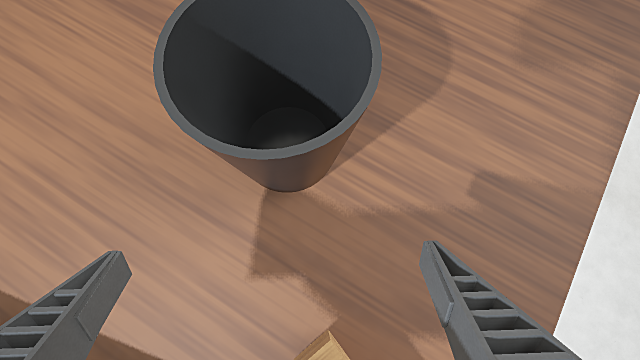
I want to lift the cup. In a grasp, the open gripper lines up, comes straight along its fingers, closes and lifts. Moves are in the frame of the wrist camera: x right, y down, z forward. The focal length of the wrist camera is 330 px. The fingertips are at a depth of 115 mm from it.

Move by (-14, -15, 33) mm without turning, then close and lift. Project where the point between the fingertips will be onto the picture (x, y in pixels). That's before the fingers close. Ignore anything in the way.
(253, 205)

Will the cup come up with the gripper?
No.

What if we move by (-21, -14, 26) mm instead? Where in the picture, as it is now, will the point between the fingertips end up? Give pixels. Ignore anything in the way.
(235, 210)

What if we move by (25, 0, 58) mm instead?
(337, 231)

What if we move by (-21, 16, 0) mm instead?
(216, 303)
